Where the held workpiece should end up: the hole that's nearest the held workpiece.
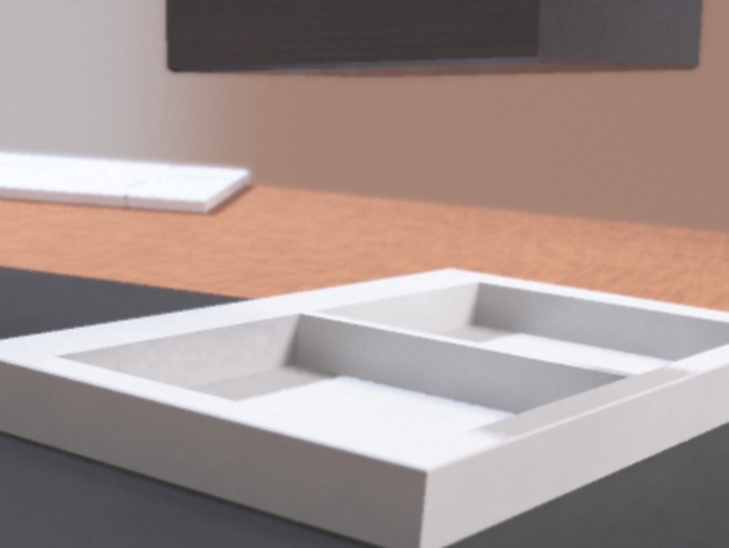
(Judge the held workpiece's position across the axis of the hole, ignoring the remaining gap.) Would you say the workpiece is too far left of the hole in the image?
No
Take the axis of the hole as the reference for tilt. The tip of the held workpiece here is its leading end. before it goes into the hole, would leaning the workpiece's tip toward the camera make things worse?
yes
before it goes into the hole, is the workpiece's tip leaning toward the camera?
yes
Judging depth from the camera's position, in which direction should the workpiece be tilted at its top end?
Toward the camera's position
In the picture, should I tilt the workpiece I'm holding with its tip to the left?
Yes
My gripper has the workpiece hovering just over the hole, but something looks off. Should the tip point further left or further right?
Further left.
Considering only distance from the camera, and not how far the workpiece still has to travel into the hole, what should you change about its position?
Move it closer to the camera
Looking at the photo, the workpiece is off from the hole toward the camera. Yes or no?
No
